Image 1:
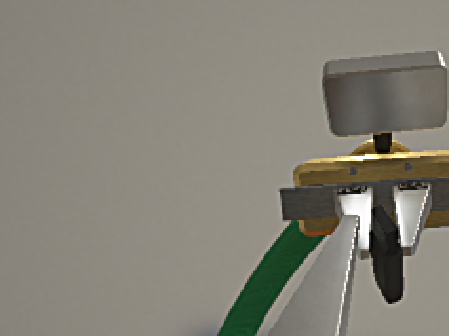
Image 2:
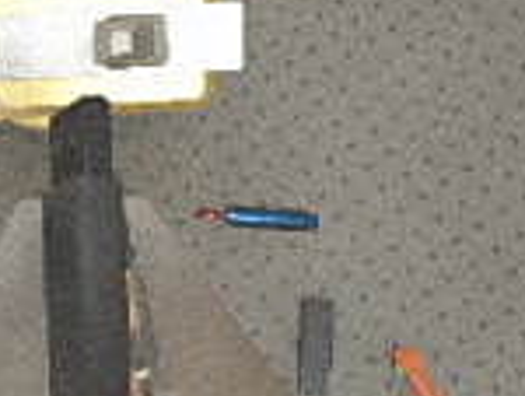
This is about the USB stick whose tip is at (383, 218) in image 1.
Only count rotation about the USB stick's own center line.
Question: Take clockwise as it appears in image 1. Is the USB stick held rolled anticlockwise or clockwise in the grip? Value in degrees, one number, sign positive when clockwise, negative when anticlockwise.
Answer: -23
